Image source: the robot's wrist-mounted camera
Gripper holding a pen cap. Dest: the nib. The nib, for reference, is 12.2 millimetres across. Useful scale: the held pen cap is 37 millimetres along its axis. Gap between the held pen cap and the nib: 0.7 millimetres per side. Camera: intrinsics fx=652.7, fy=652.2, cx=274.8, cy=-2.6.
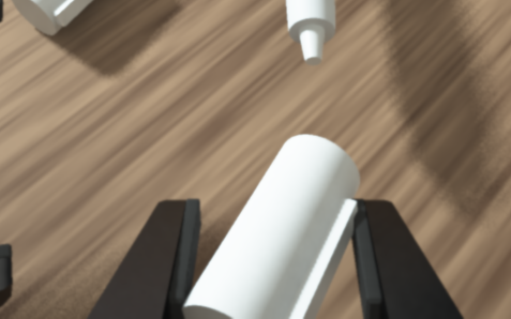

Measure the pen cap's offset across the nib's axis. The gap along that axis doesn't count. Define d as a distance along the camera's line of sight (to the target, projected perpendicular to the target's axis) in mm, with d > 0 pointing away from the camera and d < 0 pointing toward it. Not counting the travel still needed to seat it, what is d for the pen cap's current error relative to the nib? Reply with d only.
-7.6
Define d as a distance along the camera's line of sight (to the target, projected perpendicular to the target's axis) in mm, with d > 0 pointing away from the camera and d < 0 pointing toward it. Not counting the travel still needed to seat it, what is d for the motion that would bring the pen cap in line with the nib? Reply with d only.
7.6
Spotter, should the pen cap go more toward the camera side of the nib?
No
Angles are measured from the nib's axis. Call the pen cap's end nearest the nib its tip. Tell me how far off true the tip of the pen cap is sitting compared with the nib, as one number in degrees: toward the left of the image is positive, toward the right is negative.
-24°
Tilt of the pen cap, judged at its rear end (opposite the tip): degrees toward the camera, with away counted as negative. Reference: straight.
19°
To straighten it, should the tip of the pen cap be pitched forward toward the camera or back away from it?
The tip should be pitched forward toward the camera.
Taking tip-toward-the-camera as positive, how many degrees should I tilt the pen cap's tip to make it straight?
19 degrees
